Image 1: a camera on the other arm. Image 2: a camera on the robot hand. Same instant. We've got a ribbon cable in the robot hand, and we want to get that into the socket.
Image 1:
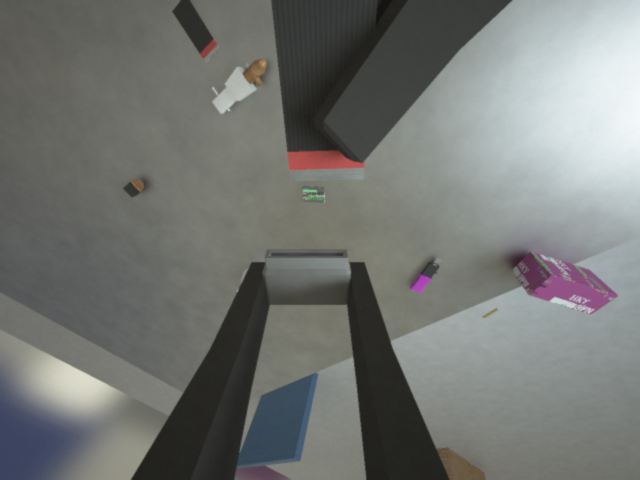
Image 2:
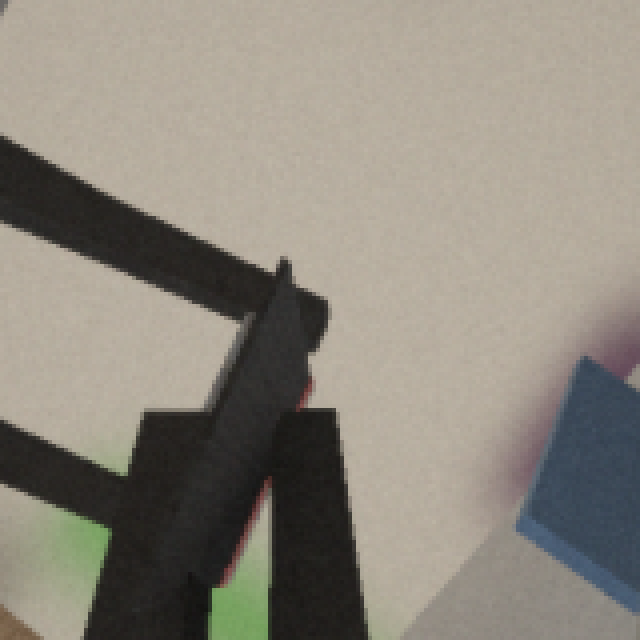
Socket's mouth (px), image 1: (306, 253)
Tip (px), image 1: (326, 179)
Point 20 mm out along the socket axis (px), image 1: (304, 202)
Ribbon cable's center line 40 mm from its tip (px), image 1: (324, 27)
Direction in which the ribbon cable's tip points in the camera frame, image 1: [0.03, 0.81, 0.59]
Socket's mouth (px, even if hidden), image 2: (226, 409)
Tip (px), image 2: (269, 483)
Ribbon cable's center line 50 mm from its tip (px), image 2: (217, 435)
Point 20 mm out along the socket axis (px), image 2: (213, 394)
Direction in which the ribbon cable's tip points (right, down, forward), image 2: [0.06, 0.23, 0.97]
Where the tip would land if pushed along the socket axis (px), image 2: (275, 486)
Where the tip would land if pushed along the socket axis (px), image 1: (325, 237)
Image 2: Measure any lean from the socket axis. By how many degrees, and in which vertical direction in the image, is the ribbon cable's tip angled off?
2.8° down
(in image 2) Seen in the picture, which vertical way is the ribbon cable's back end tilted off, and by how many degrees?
Up, 2.8°
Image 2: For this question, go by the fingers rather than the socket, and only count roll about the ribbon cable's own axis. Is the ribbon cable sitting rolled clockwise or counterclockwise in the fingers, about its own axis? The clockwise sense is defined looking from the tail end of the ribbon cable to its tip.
Clockwise
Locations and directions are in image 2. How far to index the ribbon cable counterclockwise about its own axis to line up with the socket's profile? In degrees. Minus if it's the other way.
-0.6
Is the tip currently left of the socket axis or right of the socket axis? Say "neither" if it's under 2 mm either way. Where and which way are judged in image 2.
Right
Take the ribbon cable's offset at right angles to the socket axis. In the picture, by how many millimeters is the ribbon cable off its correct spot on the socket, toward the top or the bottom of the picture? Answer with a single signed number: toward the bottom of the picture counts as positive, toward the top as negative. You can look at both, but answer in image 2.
+11.2 mm
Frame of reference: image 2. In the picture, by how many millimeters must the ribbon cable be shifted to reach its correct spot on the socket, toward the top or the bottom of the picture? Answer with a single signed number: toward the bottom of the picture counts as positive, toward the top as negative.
-11.2 mm
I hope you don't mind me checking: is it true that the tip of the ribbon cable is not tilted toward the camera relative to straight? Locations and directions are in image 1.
Yes
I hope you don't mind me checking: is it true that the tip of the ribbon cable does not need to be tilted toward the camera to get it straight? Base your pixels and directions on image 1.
No
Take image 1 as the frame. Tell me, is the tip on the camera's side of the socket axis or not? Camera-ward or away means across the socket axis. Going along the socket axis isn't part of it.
No
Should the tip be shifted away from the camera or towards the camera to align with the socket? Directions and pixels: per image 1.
Towards
